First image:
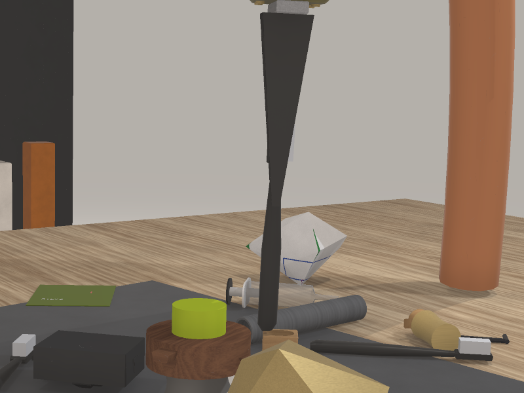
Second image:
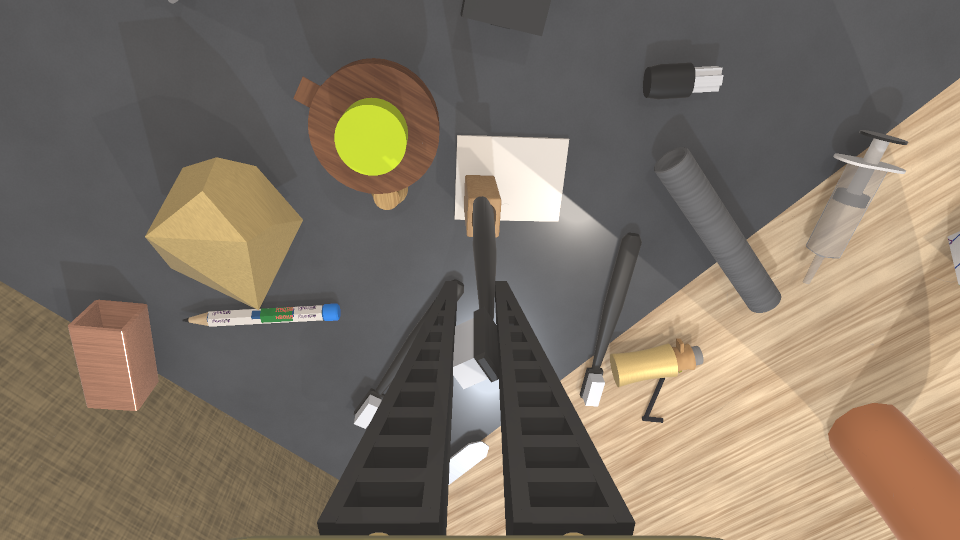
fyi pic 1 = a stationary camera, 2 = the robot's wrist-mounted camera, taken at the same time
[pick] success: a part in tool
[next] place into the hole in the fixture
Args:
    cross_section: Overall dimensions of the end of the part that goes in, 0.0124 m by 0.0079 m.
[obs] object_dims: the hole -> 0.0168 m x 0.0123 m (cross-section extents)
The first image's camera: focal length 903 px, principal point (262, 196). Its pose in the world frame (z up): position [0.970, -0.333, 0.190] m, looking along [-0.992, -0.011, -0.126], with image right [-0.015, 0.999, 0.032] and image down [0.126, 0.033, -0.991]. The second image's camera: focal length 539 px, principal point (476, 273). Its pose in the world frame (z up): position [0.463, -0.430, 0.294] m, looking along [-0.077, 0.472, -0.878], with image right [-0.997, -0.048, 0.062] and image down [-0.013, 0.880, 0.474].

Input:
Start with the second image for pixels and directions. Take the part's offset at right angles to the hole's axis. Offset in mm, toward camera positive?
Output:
8.3 mm
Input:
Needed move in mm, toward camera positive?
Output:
-8.3 mm
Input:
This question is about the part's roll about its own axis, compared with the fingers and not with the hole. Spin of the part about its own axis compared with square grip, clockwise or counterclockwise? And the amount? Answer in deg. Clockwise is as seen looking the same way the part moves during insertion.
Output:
counterclockwise, 29 degrees
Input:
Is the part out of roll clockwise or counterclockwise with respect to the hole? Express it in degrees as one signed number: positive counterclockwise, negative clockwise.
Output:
32
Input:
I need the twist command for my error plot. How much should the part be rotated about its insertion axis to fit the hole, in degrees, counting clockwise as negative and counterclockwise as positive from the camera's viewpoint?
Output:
-32°
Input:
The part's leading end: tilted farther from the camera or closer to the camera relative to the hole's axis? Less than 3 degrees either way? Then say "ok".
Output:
ok
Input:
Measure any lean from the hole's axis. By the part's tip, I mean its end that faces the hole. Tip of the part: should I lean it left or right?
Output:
Left.
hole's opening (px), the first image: (280, 332)
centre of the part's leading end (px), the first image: (266, 329)
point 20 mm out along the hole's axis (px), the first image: (281, 300)
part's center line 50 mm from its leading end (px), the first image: (271, 249)
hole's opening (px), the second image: (483, 218)
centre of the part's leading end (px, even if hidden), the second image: (483, 204)
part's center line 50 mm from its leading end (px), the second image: (484, 249)
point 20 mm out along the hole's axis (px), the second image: (487, 234)
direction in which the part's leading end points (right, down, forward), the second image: [0.00, -0.49, 0.87]
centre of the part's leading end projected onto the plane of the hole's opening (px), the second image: (483, 202)
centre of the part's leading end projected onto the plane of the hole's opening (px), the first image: (266, 332)
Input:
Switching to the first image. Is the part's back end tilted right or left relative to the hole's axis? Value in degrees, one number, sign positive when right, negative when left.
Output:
1
